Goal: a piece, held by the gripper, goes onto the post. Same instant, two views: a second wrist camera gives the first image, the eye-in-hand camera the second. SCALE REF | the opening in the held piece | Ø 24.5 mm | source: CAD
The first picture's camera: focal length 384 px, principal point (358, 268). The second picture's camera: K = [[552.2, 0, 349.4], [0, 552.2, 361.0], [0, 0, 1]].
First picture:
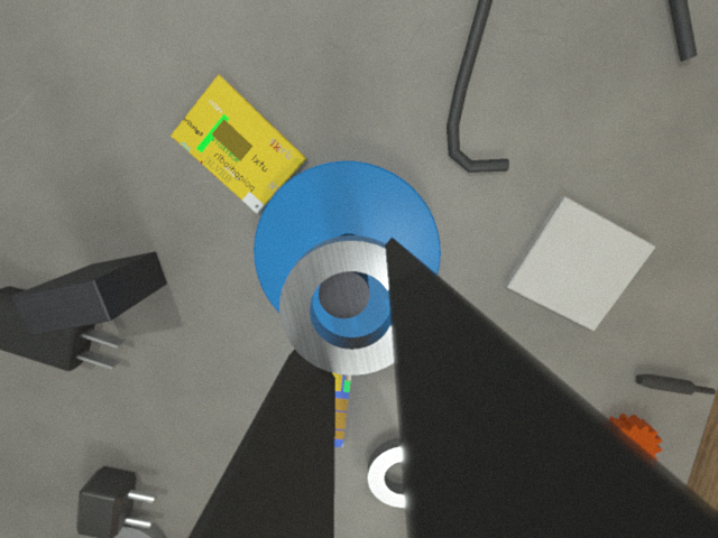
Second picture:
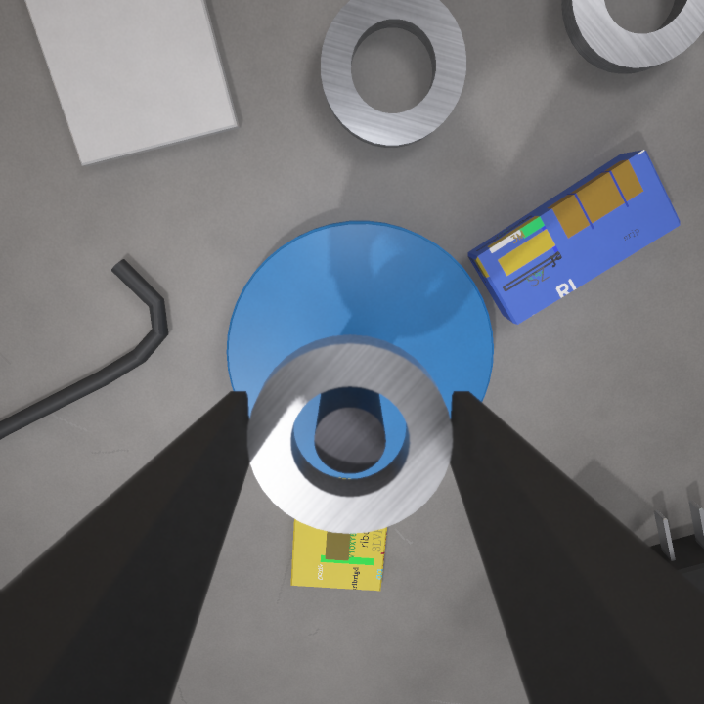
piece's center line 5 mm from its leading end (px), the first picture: (351, 307)
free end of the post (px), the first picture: (343, 295)
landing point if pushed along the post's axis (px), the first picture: (352, 301)
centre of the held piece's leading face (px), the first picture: (352, 301)
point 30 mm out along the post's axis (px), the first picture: (339, 338)
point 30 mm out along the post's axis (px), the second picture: (350, 515)
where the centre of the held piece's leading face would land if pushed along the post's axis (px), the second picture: (349, 427)
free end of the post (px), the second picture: (350, 441)

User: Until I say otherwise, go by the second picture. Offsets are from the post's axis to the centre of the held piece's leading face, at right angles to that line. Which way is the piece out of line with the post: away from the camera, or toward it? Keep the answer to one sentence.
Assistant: It is out of line toward the camera.
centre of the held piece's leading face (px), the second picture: (349, 428)
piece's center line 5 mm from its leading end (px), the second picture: (349, 437)
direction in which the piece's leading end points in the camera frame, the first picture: [0.00, -0.28, 0.96]

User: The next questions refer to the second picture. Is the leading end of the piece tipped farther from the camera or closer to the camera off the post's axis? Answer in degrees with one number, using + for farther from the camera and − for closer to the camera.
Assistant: 0
